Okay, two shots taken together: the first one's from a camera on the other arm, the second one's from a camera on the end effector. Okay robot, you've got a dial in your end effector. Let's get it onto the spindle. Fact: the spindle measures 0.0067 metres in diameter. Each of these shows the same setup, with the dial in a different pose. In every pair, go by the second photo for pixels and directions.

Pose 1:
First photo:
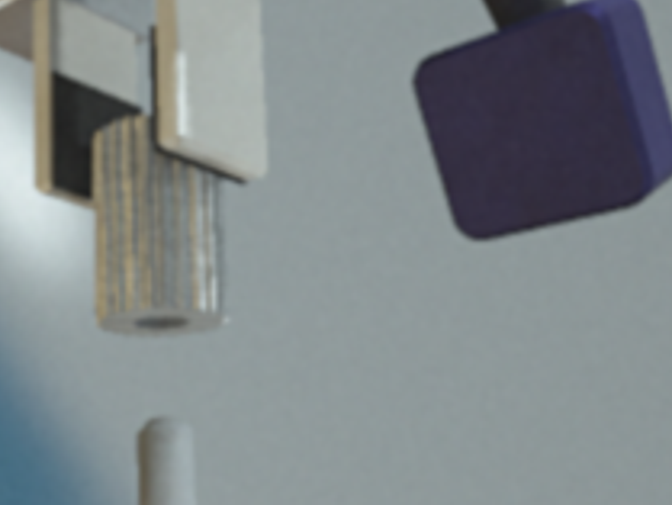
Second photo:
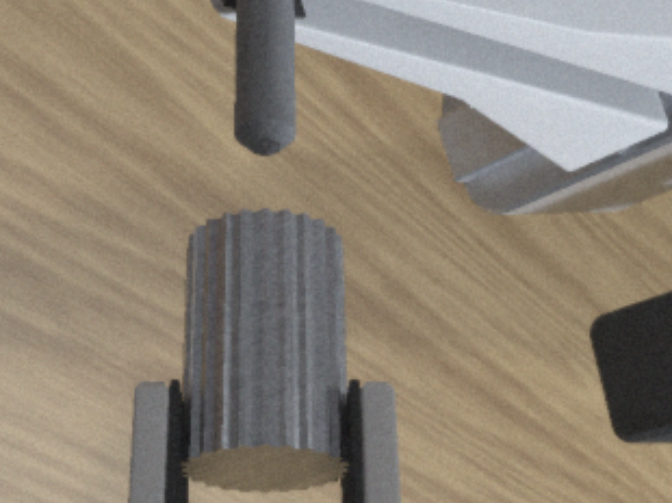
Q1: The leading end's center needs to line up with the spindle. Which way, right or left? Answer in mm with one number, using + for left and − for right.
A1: 0
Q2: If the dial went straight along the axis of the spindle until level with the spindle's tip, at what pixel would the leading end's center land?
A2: [265, 147]

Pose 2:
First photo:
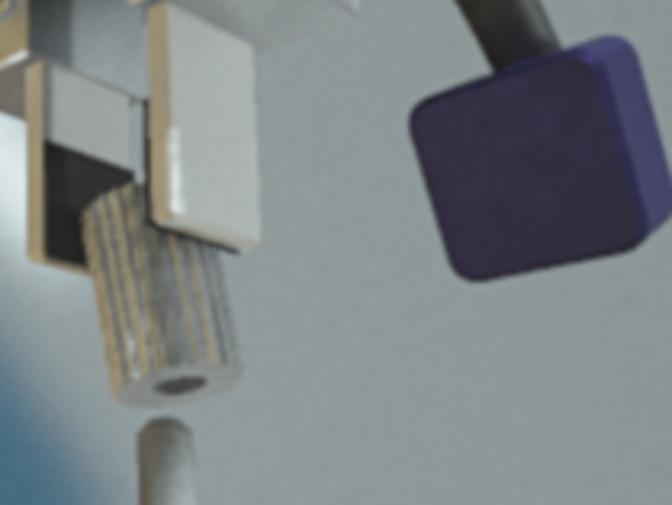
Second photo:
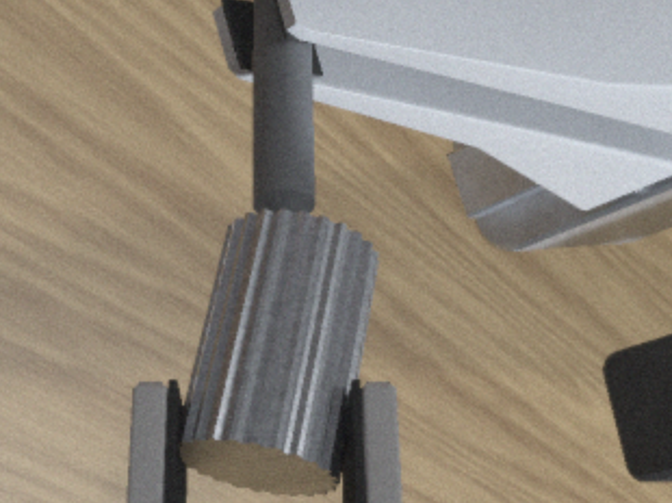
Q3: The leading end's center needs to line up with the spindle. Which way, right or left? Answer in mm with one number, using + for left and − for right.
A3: 2
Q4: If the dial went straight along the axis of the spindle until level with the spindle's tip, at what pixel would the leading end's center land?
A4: [301, 216]

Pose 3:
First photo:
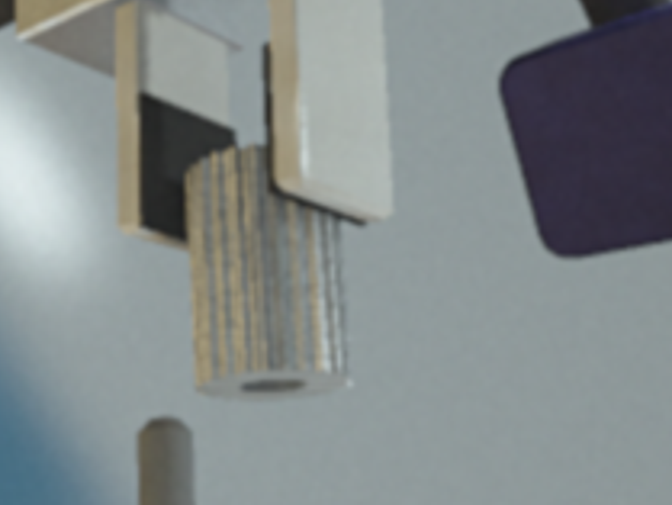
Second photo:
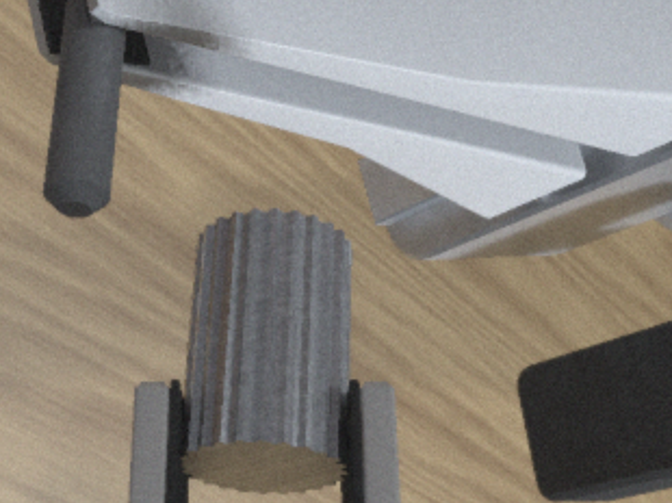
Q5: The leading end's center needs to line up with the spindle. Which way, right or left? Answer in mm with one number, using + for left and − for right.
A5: 20
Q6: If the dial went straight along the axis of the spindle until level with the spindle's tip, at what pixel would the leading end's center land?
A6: [274, 242]

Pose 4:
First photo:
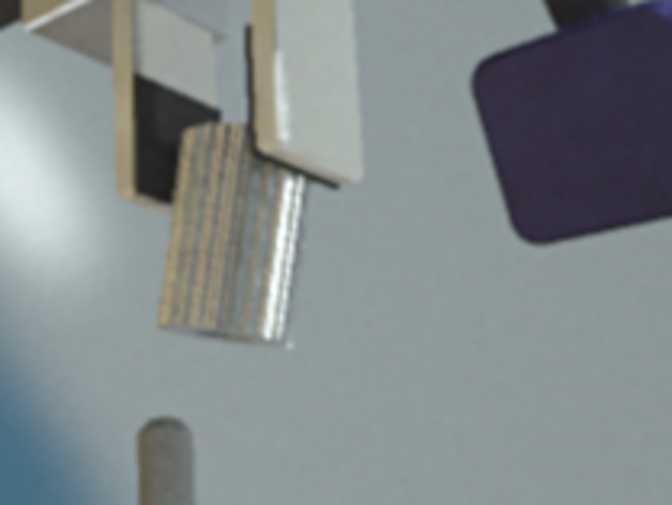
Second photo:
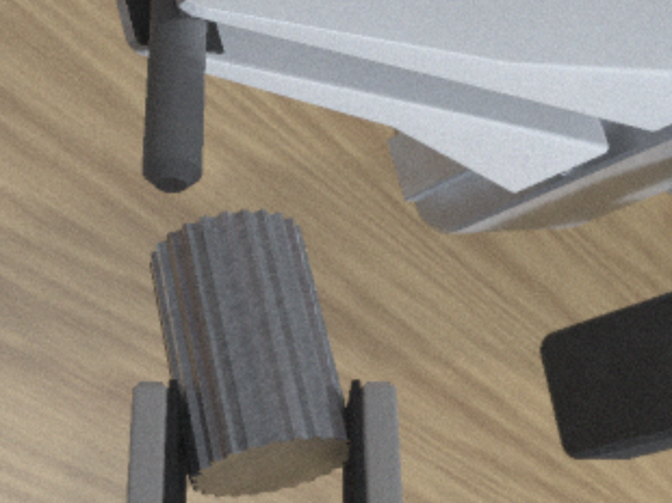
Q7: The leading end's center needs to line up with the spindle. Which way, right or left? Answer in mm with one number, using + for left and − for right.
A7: 6
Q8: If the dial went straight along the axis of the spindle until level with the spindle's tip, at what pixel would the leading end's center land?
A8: [227, 168]
